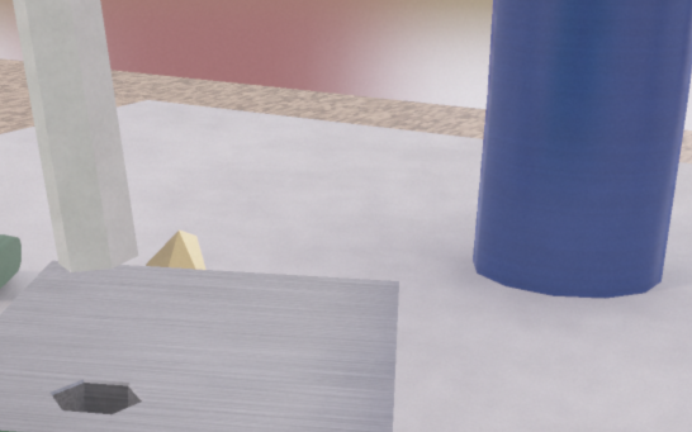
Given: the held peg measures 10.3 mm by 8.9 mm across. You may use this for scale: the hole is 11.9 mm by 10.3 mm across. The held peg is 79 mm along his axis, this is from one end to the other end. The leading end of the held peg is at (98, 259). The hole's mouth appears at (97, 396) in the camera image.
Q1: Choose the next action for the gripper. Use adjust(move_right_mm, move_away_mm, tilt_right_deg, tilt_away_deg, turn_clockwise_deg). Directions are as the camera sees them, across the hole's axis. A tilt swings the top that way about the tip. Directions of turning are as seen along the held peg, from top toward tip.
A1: adjust(-0.3, -2.2, 8, 0, 2)

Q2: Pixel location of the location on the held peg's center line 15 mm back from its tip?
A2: (79, 141)

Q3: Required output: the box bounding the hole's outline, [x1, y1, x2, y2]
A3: [53, 380, 140, 413]

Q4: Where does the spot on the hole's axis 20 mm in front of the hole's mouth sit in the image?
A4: (95, 245)

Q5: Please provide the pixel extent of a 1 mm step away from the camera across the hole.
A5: 3.0

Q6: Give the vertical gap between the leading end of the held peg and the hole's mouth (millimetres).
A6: 17.6

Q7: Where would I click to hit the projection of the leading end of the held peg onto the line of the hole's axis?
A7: (95, 264)

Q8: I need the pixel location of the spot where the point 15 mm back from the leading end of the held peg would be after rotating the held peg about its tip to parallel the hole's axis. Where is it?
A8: (97, 140)

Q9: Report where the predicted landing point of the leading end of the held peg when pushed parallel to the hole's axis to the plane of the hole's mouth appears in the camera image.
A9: (99, 389)

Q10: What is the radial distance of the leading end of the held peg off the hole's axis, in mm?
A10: 2.2
